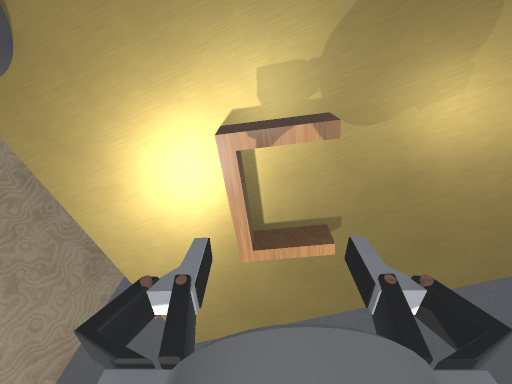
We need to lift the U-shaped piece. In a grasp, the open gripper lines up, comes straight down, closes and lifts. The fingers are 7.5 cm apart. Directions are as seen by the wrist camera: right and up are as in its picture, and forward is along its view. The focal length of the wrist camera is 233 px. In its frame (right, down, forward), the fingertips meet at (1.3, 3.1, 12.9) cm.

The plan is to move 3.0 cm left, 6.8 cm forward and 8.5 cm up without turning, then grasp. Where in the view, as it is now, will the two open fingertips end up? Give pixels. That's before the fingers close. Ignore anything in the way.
(192, 129) and (280, 127)

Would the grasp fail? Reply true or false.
true
